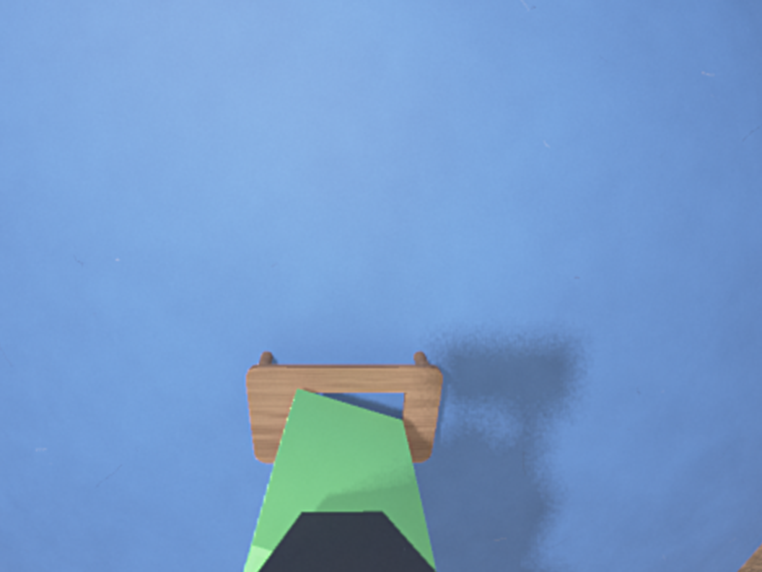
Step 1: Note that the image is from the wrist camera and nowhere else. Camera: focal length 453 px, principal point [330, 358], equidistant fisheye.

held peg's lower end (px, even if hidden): [341, 426]
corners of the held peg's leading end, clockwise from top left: [299, 390], [397, 420], [381, 459], [286, 431]
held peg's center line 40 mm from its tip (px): [339, 490]
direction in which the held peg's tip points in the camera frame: [0.04, -0.31, 0.95]
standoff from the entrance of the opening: 7.8 mm
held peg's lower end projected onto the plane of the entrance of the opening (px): [341, 414]

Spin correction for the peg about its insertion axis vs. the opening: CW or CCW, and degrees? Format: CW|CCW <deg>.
CCW 17

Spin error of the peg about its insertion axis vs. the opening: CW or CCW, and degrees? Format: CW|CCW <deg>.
CW 17

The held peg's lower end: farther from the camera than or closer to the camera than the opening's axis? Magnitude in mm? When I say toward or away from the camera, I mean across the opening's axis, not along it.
closer, 0.5 mm

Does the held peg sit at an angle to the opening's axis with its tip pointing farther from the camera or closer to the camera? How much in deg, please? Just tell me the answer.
farther, 9°

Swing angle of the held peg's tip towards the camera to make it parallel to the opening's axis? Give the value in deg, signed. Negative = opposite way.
9

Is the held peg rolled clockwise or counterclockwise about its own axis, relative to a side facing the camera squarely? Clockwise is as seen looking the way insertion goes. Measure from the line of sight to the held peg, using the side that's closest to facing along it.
clockwise
